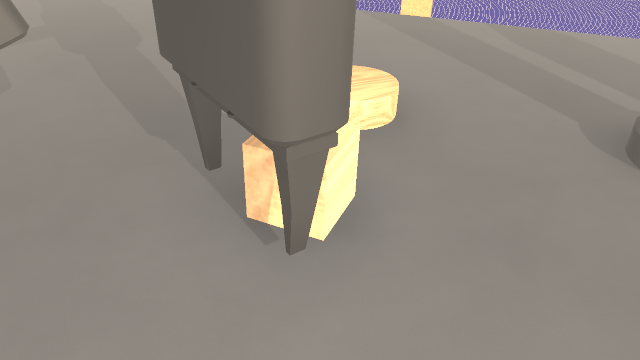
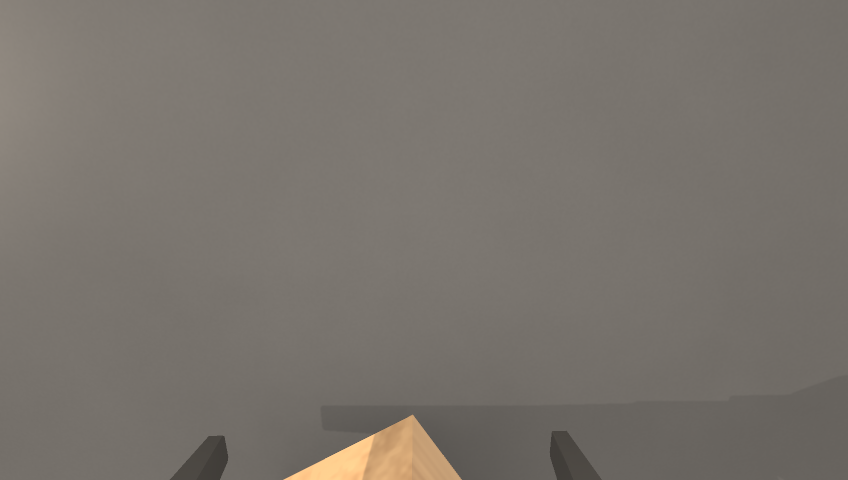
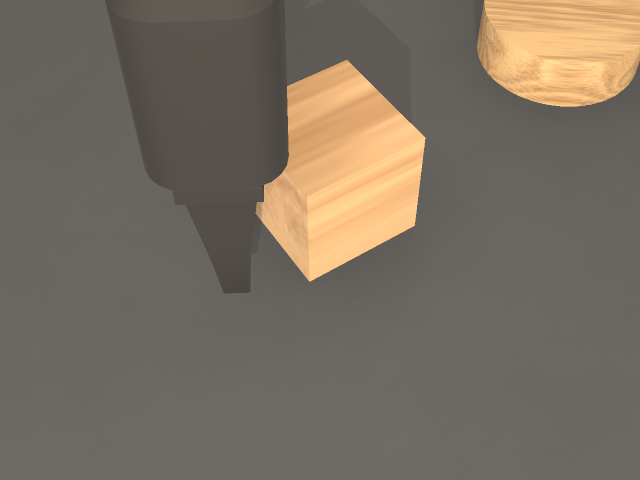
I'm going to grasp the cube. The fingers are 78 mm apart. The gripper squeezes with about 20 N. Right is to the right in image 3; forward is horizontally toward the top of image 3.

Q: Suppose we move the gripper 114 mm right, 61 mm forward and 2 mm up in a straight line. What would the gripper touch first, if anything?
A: The cube
